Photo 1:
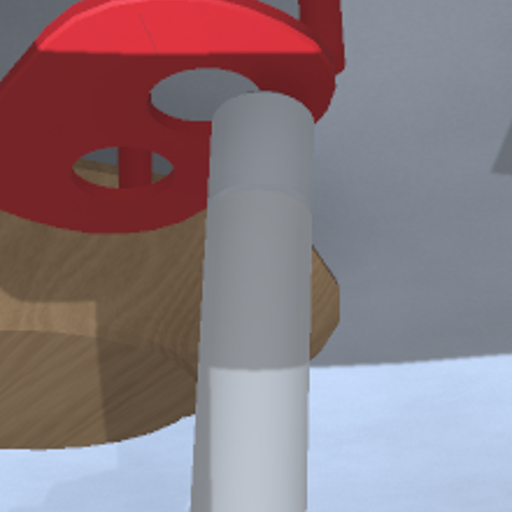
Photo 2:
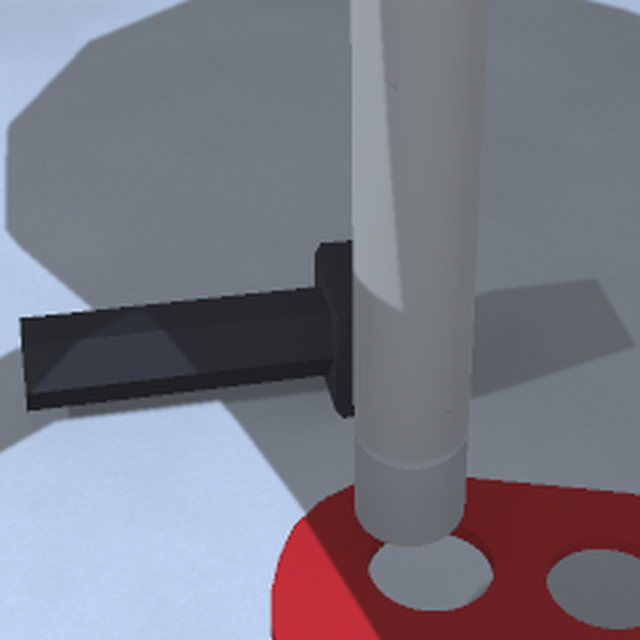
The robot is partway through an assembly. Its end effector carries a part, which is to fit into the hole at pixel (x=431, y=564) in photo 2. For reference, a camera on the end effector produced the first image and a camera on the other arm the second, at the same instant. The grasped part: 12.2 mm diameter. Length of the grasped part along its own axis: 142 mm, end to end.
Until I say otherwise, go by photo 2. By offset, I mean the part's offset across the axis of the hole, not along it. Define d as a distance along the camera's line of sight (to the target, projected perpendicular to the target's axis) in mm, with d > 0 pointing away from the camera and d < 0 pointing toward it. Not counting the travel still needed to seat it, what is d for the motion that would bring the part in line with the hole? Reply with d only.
-6.4
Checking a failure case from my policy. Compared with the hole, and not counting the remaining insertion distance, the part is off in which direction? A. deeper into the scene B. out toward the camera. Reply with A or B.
A
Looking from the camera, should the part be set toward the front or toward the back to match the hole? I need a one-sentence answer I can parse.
It should be set toward the front.
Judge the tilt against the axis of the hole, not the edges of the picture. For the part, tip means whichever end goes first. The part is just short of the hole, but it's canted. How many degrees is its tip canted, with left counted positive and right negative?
-2°
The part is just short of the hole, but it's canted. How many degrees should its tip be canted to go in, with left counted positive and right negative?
+2°
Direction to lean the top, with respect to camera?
Away from the camera.
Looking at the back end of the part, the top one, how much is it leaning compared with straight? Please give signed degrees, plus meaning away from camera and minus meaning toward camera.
-6°
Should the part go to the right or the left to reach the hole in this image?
The right
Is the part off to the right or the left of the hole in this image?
The left
